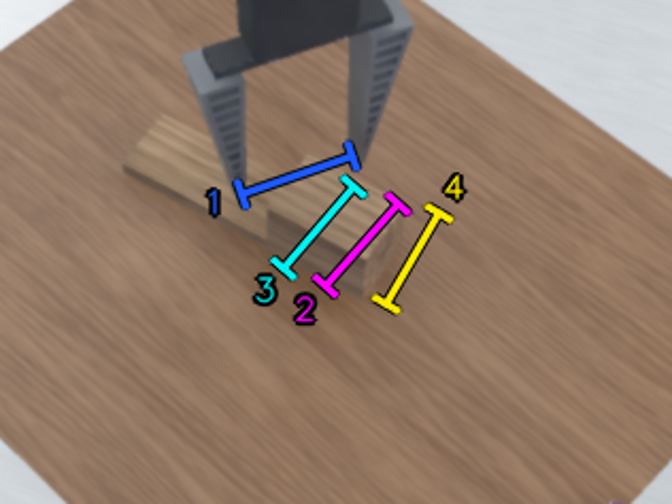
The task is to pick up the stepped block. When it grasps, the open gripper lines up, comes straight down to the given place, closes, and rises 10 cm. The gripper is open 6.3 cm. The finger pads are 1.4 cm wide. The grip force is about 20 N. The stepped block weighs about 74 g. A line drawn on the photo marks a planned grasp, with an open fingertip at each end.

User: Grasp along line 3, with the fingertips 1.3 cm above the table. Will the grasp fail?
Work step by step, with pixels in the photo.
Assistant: Open fingertips: (283, 268) and (353, 186)
Way in: clear.
The fingers overlap it by 2.6 cm from their tips.
Width at the pads: 3.9 cm
Once gripped, the pads press on it head-on.
Weight: about 74 g
Center of mass: (300, 213), 1.2 cm horizontally from the middle of where it's gripped
The pads can hold that.
Answer: No.
